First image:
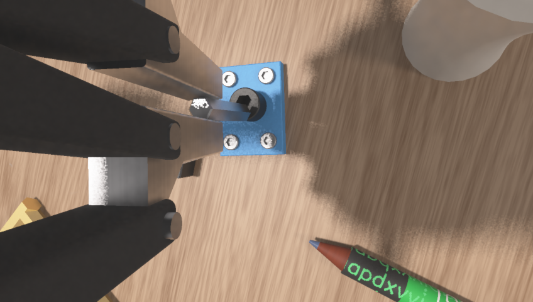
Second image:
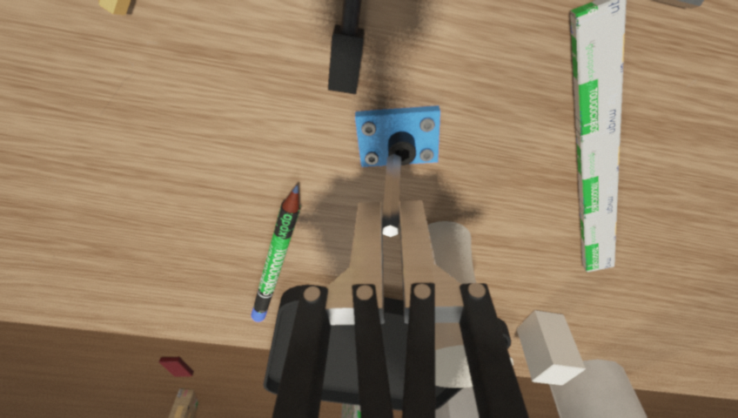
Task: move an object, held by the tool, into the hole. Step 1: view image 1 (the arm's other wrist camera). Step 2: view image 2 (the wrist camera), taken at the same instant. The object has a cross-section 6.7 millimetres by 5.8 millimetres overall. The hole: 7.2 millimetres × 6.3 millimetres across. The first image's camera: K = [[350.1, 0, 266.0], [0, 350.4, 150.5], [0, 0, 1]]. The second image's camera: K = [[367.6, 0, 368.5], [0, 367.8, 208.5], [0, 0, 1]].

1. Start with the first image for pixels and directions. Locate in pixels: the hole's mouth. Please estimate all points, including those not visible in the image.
[244, 103]
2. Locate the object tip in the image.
[242, 112]
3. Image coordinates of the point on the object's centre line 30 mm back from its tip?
[212, 110]
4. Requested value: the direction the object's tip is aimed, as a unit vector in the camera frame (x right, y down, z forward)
[0.21, -0.08, 0.98]
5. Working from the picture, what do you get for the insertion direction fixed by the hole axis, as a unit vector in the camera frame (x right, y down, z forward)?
[0.28, -0.02, 0.96]
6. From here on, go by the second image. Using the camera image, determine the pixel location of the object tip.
[394, 159]
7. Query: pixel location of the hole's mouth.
[402, 154]
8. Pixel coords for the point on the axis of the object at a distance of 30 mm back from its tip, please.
[391, 211]
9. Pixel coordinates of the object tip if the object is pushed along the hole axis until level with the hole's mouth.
[393, 155]
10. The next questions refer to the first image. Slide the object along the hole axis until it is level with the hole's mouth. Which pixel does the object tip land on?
[244, 113]
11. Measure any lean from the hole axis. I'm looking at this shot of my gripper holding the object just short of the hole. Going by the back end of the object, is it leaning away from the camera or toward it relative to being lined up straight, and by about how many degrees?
Toward the camera, 5°
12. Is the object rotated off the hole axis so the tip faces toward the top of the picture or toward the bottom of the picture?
Up
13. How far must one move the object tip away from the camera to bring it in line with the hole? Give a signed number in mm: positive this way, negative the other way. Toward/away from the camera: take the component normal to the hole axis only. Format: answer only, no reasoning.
1.4
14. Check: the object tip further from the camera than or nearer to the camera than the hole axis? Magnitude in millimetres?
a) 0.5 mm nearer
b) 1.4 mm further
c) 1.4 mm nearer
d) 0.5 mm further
c
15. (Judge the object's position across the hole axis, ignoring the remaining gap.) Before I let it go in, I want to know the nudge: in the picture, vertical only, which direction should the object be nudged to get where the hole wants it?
Up
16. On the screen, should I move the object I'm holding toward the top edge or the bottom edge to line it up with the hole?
top
